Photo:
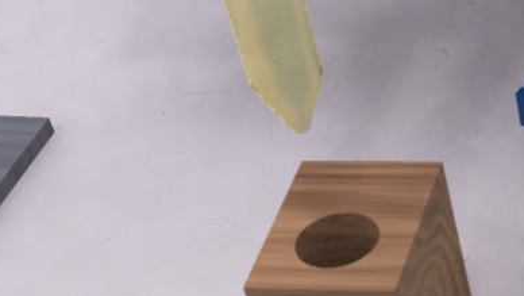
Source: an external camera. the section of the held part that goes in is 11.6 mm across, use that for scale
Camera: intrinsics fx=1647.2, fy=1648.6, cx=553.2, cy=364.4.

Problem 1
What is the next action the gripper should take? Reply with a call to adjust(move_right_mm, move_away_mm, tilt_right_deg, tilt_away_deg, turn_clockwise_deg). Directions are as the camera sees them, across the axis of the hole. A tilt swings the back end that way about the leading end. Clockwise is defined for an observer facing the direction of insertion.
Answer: adjust(0.6, 0.4, 0, 0, 0)
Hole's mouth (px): (337, 239)
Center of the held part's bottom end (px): (301, 128)
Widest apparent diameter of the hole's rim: 87 px
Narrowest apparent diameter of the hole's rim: 53 px
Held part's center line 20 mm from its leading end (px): (270, 20)
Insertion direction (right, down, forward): [0.13, 0.72, 0.69]
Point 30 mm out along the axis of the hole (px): (295, 92)
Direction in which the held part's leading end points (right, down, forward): [0.13, 0.72, 0.69]
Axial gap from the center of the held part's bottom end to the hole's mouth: 23.5 mm
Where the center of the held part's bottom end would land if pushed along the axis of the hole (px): (333, 242)
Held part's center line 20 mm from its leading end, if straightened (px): (270, 20)
